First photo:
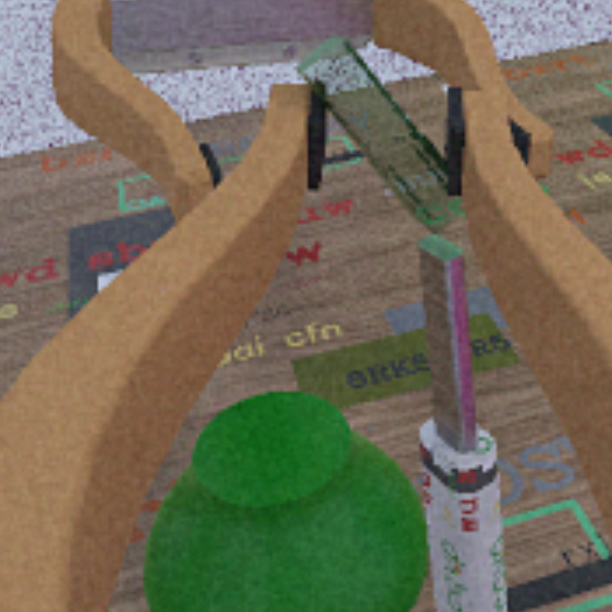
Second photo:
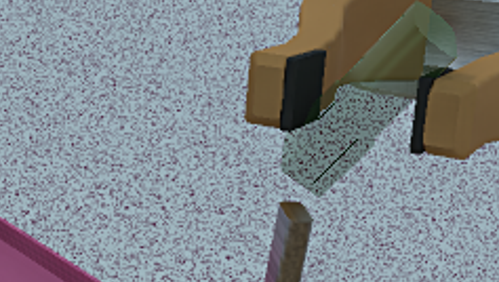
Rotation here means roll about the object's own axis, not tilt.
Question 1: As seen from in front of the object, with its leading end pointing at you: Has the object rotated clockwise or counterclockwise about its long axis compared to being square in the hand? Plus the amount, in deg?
clockwise, 24°
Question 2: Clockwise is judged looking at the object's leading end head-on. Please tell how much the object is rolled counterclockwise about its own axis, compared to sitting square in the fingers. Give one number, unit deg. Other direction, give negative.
-24
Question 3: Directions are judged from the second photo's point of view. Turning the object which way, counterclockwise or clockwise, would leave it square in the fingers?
clockwise
